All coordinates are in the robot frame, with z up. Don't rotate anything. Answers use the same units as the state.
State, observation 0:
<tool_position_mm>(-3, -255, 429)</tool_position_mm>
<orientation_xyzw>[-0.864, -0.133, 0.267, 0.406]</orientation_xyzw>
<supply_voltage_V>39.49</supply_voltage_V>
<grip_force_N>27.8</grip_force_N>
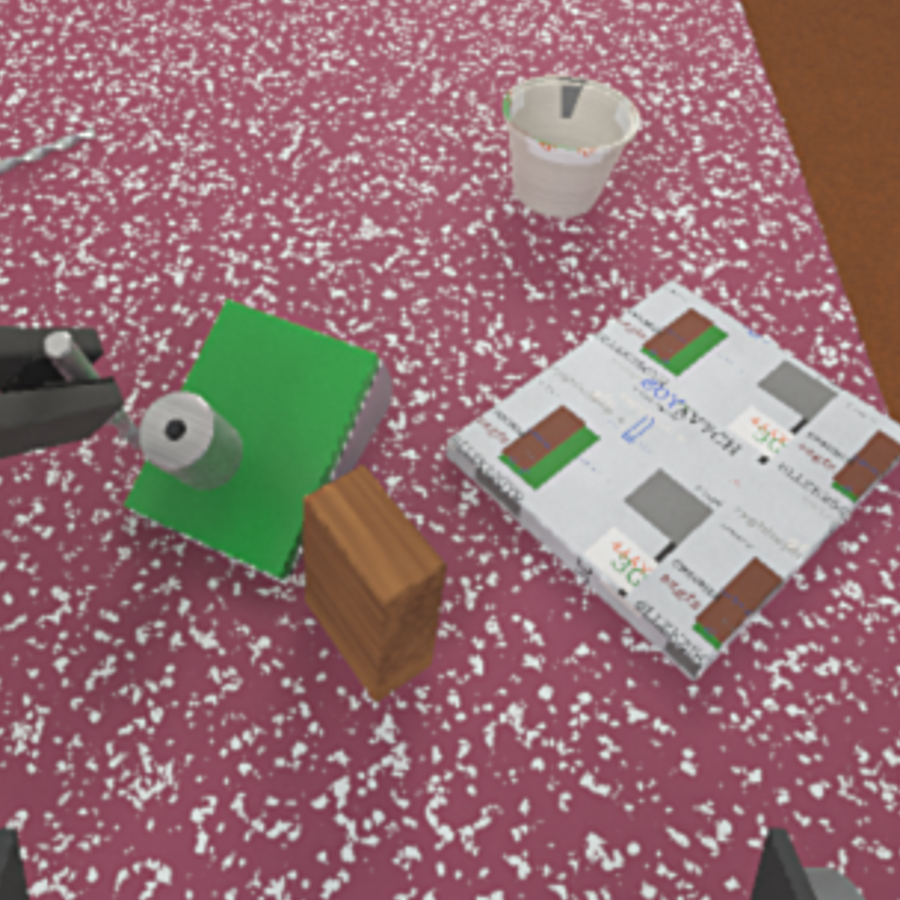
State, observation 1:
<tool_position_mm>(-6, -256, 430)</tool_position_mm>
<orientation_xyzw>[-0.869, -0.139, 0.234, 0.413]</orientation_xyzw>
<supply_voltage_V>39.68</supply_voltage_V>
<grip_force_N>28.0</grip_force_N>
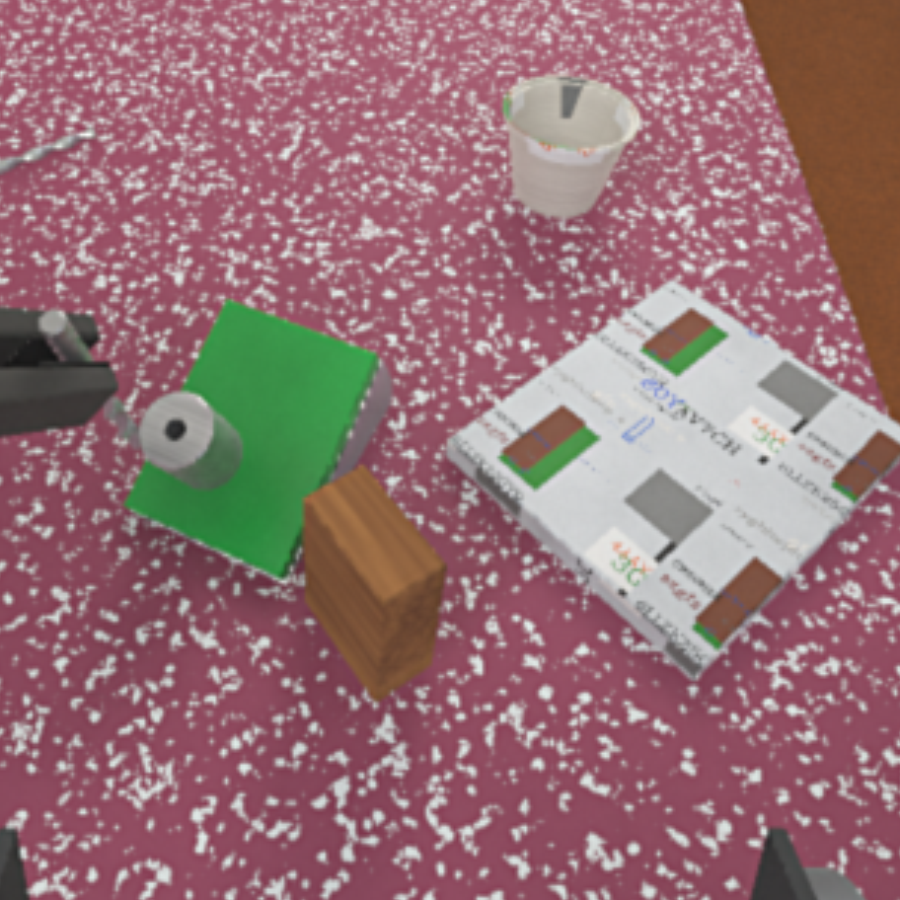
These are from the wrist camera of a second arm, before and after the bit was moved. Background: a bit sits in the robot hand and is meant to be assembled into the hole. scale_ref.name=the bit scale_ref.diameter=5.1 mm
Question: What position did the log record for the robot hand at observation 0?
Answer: (-3, -255, 429)

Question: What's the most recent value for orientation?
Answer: [-0.869, -0.139, 0.234, 0.413]

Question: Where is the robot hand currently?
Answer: (-6, -256, 430)
